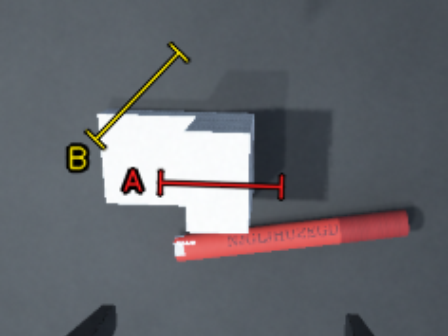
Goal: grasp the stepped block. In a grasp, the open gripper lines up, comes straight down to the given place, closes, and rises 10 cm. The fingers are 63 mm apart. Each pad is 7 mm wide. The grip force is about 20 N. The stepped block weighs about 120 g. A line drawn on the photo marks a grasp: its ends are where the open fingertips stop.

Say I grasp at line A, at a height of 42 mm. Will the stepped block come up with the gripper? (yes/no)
yes
